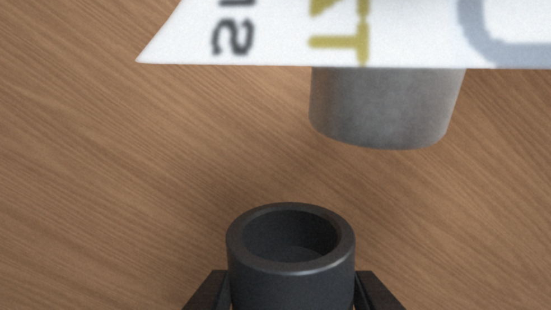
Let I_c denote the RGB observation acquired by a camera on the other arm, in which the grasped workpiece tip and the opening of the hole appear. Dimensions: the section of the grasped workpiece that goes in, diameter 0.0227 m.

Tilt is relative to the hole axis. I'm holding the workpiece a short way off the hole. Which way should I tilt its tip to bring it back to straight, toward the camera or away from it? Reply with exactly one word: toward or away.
toward
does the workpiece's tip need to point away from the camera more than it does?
no
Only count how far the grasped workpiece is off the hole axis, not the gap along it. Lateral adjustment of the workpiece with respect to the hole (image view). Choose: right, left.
Left
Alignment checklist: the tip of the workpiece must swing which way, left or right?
right
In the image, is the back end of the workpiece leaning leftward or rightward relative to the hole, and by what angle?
Rightward, 5°
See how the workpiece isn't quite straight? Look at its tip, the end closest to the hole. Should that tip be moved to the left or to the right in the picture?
Right
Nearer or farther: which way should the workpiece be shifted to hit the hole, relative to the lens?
Farther
